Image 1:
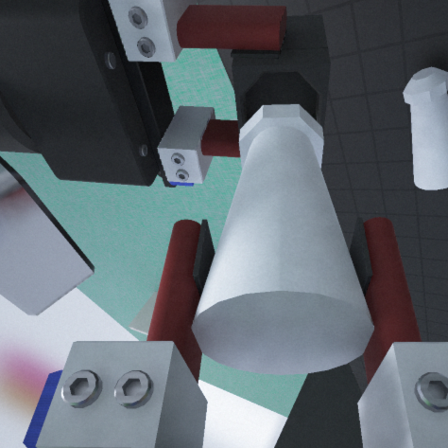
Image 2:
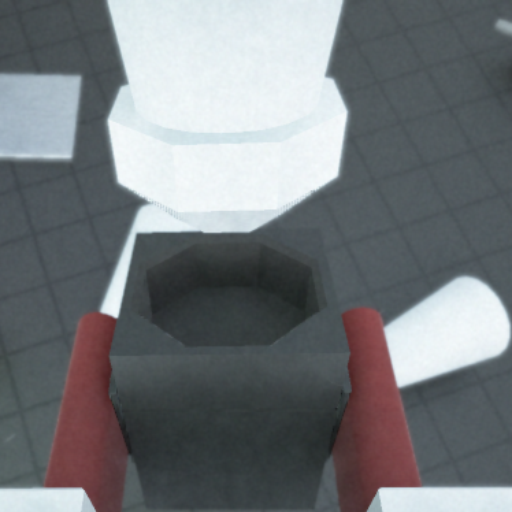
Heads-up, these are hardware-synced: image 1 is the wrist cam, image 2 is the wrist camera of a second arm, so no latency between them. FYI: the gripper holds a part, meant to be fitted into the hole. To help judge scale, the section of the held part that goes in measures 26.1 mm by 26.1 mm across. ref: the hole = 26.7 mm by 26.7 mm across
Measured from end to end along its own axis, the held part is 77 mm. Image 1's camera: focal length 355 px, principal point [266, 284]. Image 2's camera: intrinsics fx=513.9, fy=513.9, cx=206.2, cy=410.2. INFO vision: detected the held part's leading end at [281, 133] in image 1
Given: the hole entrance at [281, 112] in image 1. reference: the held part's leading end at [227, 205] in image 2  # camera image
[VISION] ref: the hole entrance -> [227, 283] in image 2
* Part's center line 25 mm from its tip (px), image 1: [281, 181]
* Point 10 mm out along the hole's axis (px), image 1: [281, 128]
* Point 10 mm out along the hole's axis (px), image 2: [227, 222]
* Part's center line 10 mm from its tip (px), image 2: [226, 125]
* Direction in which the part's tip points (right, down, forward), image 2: [0.04, 0.66, 0.75]
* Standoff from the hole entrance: 12.5 mm
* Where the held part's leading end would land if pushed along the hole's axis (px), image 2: [227, 283]
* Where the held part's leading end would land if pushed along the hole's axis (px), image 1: [281, 112]
